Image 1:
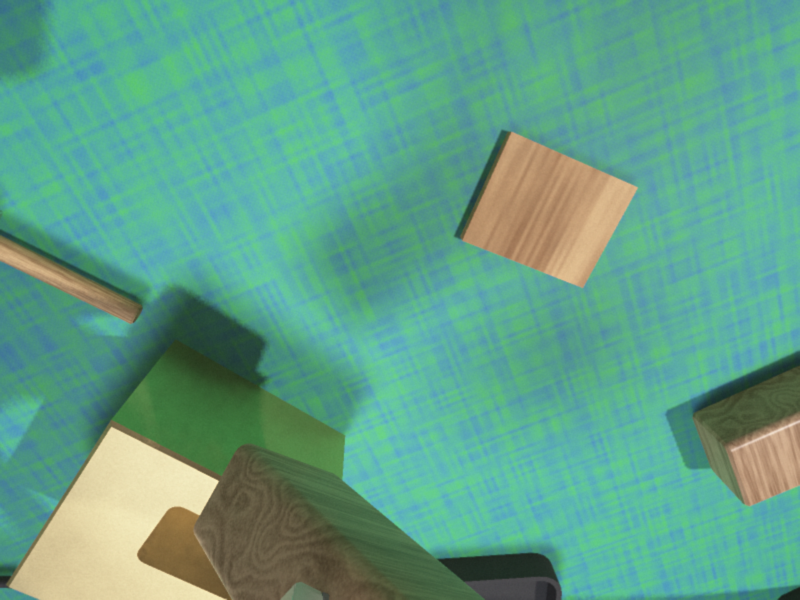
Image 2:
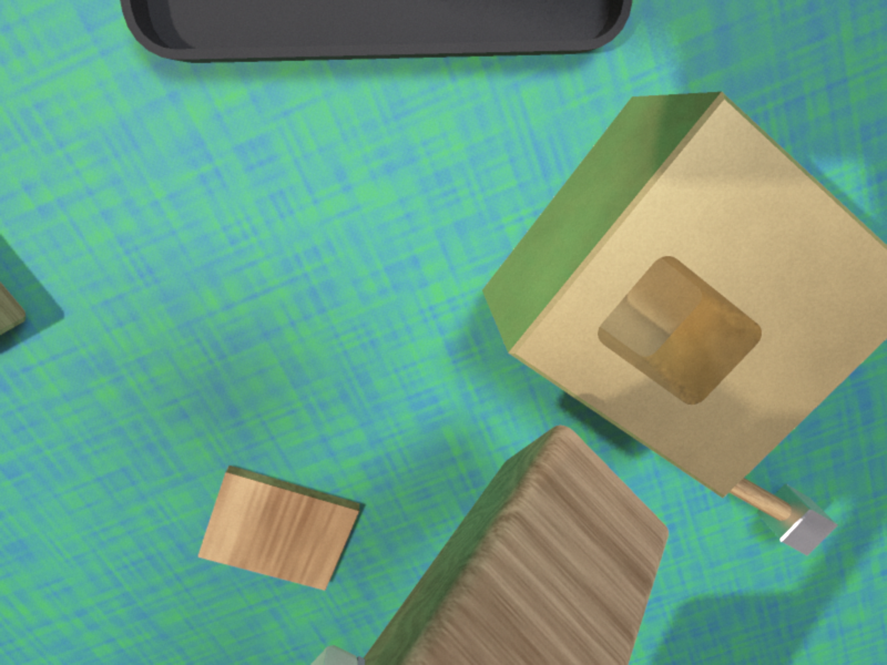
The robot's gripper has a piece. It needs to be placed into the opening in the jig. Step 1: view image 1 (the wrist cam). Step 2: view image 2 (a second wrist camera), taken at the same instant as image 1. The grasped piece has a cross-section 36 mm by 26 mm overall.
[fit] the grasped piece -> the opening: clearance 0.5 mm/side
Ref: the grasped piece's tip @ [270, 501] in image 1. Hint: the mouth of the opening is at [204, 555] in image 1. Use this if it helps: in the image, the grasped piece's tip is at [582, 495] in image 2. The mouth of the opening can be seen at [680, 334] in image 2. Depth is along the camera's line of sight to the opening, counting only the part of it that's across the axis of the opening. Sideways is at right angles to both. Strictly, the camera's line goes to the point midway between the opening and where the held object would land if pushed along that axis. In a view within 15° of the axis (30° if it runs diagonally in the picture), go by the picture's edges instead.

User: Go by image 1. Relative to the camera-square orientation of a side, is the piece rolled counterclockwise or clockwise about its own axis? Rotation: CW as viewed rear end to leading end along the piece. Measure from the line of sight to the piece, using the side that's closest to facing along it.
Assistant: Counterclockwise
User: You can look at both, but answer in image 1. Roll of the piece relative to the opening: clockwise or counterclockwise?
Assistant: Clockwise
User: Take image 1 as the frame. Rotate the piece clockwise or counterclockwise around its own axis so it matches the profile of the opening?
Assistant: Counterclockwise
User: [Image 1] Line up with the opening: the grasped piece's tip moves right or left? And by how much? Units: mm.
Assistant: Left, 13.8 mm
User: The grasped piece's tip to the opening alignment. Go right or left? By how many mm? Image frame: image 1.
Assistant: Left, 13.8 mm
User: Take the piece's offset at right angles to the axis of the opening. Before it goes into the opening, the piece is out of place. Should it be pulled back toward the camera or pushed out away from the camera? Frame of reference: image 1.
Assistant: Pushed out
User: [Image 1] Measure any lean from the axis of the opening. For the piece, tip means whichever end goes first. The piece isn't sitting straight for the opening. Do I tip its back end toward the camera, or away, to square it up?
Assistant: Away
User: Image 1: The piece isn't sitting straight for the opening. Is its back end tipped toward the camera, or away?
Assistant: Toward
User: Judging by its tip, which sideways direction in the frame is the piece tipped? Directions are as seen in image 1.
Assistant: Left
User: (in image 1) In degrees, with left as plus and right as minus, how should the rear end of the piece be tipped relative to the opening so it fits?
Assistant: +29°
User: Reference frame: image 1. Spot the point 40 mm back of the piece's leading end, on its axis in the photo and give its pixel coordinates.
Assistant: [346, 587]
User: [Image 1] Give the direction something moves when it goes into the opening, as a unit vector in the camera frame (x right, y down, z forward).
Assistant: [-0.06, -0.35, 0.93]
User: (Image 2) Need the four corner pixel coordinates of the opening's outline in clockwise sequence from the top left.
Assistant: [665, 249], [768, 332], [694, 410], [591, 335]
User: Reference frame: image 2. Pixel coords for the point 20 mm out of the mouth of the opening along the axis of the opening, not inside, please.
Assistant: [720, 366]
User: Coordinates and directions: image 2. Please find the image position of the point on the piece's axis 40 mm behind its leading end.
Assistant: [515, 626]
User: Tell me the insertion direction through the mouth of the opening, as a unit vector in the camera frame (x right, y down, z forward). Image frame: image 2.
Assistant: [-0.06, -0.35, 0.93]
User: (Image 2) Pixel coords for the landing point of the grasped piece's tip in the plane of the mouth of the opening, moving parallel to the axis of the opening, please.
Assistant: [565, 457]
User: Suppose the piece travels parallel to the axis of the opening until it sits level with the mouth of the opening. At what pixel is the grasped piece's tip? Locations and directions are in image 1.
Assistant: [279, 462]
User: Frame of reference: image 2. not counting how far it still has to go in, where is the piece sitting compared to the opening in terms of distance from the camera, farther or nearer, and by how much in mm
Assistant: farther, 11.6 mm
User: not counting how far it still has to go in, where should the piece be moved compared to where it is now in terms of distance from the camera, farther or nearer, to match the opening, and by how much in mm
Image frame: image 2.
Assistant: nearer, 11.6 mm
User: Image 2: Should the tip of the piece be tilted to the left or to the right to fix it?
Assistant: The tip should be tilted to the left.
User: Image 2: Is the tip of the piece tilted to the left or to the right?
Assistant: The tip is tilted to the right.
